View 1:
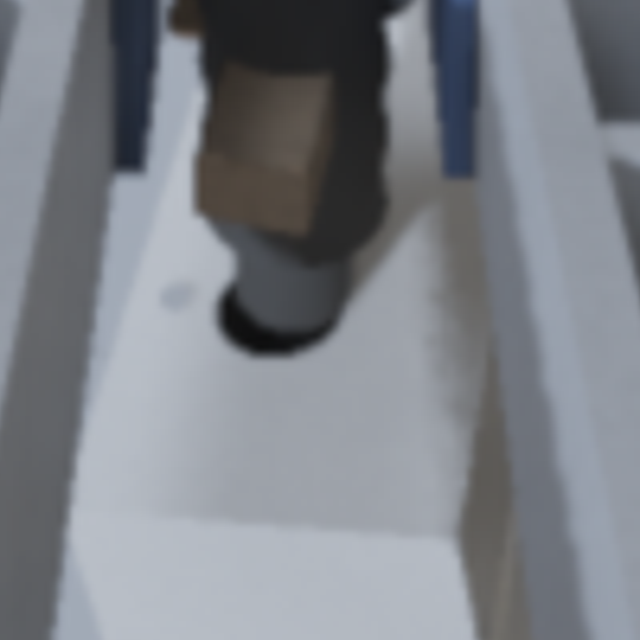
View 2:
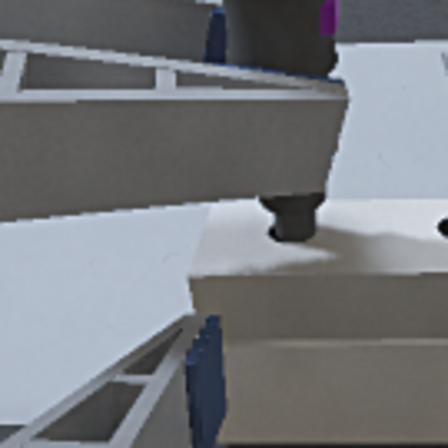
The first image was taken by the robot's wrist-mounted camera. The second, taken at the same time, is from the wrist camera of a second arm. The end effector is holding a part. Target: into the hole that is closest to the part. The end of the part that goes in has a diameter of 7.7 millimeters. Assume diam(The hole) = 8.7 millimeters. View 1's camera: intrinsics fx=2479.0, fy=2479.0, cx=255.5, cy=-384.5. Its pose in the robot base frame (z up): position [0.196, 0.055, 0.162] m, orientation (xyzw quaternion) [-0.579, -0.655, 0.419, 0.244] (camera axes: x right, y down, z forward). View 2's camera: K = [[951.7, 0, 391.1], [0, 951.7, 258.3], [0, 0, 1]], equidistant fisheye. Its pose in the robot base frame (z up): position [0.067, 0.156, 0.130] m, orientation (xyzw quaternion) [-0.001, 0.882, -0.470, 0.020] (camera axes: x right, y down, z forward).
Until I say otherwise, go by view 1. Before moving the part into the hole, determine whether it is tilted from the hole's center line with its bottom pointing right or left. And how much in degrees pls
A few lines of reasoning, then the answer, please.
Bottom at (294, 287)
20 mm back along its center line: (295, 55)
If it were straight, that would be at (242, 58)
The difference has a component of 52.1 px right
At about 16.6 px/mm, that's 52.1 / 16.6 = 3.1 mm
Its top leans asin(3.1 / 20) = 9° that way, so its bottom points left
Answer: 9° left

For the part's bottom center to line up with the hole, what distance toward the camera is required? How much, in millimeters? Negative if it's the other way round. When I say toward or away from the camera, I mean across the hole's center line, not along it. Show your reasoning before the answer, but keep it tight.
View 1: bottom at (294, 287), hole at (280, 306)
View 2: bottom at (296, 229), hole at (291, 230)
Let g be the gap along the axis, d the offset away from view 1's camera, and s the offset to the right in view 1
s ≈ 1.1 mm
In view 1 it looks 0.9 mm out along the axis: 0.68 g + 0.73 d = 0.9
In view 2 it looks 0.9 mm across the axis (right is positive): 0.98 d + 0.21 s = 0.9
Solving: g = 0.6 mm, d = 0.7 mm
Answer: 0.7
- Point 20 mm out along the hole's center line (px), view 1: (227, 78)
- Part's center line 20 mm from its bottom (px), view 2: (288, 137)
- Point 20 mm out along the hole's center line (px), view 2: (281, 130)
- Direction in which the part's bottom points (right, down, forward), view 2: [0.00, 0.73, 0.68]
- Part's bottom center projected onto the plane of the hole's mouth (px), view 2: (296, 232)
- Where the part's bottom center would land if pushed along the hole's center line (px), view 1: (296, 294)
